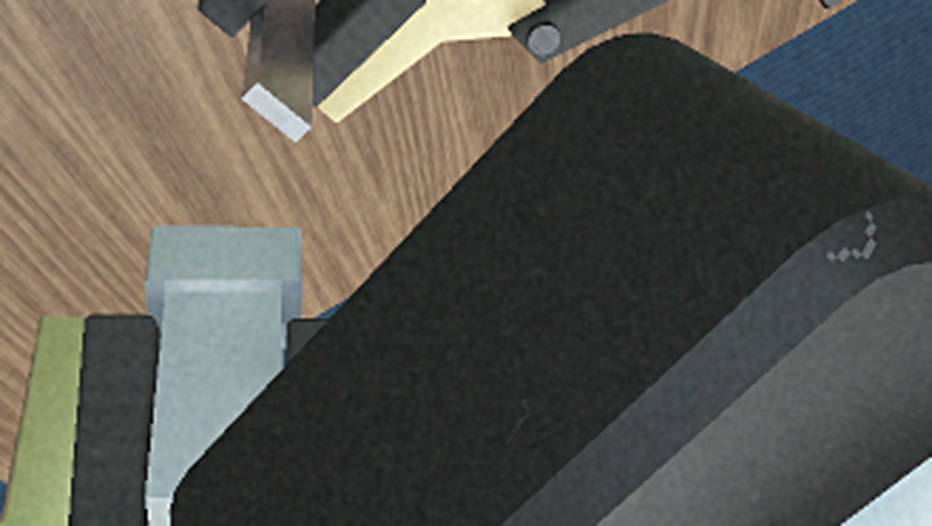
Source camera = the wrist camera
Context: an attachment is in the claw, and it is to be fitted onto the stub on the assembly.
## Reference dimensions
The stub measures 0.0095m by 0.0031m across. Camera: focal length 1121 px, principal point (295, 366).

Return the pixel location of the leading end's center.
(227, 259)
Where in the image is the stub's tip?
(276, 113)
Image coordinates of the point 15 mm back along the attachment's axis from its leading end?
(222, 355)
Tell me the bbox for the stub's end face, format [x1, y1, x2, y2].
[241, 83, 311, 142]
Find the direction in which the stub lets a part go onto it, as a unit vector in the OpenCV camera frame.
[0.03, -0.69, 0.72]
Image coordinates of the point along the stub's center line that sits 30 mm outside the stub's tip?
(266, 256)
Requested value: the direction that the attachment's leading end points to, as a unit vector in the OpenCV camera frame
[-0.01, -0.73, 0.68]
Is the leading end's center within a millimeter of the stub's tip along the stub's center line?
No
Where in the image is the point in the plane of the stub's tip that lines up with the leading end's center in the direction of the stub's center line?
(242, 124)
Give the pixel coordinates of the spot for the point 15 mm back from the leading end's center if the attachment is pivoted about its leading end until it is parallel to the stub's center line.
(217, 349)
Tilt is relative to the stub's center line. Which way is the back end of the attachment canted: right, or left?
It's canted right.
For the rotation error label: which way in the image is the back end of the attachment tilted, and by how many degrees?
Right, 2°
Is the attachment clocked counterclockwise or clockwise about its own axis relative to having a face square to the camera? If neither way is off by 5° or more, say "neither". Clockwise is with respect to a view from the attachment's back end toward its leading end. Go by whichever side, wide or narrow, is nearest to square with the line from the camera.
neither
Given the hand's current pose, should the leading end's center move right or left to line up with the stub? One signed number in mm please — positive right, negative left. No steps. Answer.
4.4
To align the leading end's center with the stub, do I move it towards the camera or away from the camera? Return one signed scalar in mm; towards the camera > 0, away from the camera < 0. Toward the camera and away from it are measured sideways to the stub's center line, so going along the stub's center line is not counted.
2.3
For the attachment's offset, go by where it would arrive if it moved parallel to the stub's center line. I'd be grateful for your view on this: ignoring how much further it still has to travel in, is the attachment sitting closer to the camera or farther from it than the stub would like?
farther
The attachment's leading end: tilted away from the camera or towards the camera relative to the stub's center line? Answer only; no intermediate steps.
Towards
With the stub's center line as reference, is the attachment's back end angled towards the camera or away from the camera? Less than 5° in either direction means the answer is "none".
none
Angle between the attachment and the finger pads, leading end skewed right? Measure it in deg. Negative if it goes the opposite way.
-1
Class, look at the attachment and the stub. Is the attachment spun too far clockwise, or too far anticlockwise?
anticlockwise
